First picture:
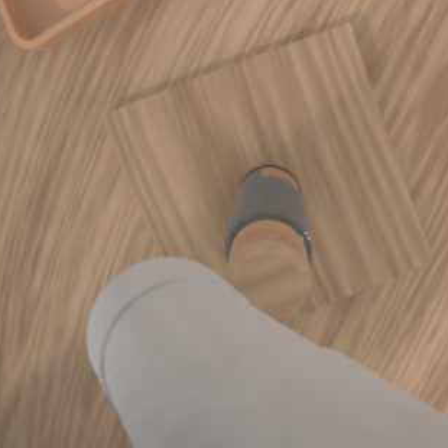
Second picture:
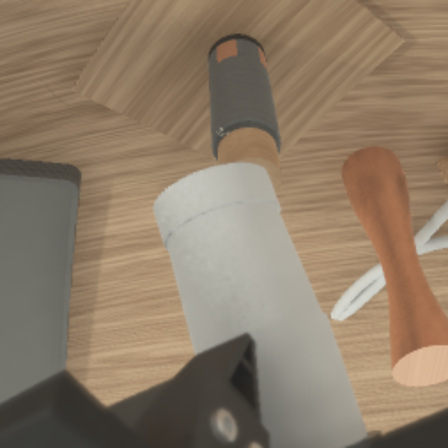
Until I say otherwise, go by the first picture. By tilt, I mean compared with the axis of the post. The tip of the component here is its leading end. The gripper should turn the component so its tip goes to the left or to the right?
So the tip goes to the right.
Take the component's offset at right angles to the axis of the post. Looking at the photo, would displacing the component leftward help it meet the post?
No
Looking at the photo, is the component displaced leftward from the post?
Yes
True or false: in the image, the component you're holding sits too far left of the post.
True
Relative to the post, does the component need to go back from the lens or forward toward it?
Forward toward the lens, 6.0 mm.
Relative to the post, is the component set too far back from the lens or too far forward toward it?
Too far back from the lens, 6.0 mm.
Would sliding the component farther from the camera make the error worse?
Yes
